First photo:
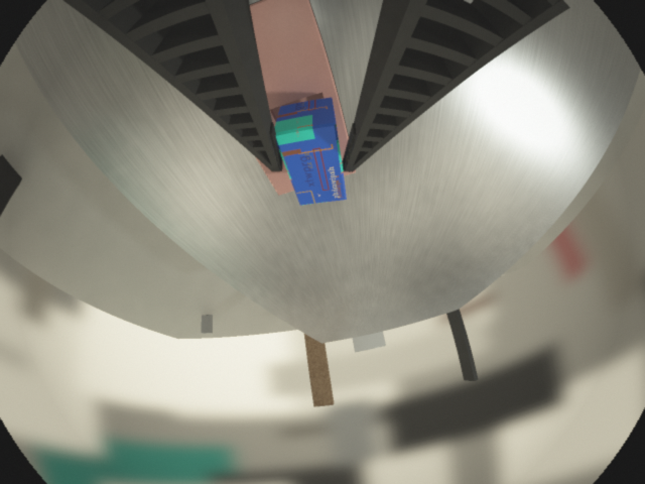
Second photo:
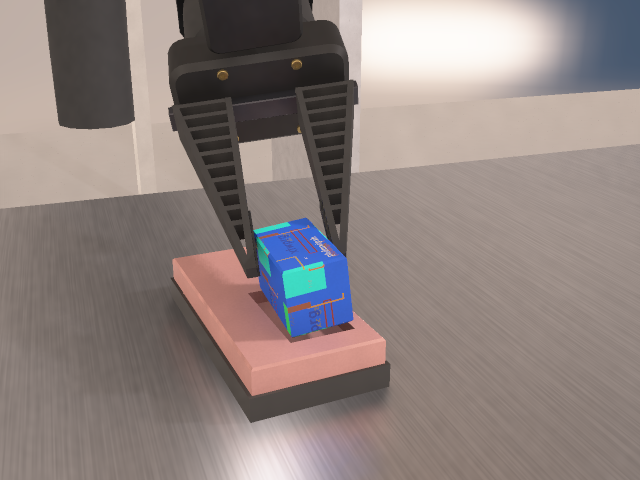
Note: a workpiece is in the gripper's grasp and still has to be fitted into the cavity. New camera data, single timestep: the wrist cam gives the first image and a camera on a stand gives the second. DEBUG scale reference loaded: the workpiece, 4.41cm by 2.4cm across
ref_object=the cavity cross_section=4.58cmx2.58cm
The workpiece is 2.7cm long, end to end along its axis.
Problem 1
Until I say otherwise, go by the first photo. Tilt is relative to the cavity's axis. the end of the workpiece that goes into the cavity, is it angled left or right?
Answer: right

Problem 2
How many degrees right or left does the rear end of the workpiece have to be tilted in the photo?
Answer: 7° right.

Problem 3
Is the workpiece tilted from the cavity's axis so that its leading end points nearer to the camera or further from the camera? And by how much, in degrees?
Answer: Nearer, 1°

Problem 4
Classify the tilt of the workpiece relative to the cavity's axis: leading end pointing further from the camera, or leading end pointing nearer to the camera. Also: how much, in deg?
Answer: Nearer, 1°

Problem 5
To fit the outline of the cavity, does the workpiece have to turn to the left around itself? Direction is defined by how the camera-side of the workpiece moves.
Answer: Yes

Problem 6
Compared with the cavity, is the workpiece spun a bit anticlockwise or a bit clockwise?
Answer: clockwise

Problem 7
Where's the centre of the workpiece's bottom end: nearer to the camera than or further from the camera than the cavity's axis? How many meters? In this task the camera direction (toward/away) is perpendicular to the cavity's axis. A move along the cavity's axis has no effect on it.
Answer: 0.000 m

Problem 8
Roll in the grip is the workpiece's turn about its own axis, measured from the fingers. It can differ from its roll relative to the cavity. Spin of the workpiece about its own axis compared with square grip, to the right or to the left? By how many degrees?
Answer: Left, 12°

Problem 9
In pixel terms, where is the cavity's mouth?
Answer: (309, 137)

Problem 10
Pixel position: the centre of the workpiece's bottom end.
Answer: (314, 137)

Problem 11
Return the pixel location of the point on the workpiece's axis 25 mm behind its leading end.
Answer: (314, 168)

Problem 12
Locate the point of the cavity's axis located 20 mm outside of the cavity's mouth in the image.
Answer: (314, 159)

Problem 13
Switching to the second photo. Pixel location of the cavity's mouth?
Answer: (298, 310)

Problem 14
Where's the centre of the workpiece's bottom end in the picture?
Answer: (304, 304)

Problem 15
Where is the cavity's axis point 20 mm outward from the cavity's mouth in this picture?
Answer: (298, 262)

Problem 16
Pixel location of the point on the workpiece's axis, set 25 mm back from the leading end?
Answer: (296, 246)

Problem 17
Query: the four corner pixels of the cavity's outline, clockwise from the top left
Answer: (247, 293), (305, 282), (355, 328), (290, 343)

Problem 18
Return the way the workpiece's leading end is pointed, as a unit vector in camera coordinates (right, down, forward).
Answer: [0.12, 0.91, 0.41]

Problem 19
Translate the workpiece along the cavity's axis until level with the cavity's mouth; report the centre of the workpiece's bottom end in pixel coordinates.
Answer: (304, 308)

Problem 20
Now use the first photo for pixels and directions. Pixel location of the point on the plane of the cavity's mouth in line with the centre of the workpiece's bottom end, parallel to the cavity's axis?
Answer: (314, 136)

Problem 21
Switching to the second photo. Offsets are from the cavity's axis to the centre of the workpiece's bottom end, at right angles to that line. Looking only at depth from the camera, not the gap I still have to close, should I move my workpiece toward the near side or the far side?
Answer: Toward the near side.

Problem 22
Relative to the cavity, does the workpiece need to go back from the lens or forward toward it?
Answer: Forward toward the lens, 1 mm.
